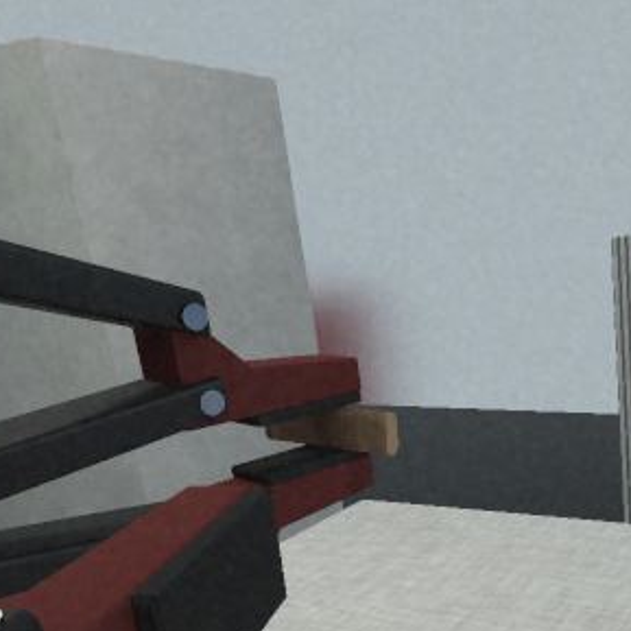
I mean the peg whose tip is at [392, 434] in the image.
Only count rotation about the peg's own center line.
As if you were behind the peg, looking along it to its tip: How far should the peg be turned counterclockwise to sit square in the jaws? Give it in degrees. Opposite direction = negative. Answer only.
-1
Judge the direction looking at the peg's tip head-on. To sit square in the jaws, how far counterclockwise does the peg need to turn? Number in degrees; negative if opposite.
+1
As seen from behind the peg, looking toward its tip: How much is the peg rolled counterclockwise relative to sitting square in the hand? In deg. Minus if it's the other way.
+1
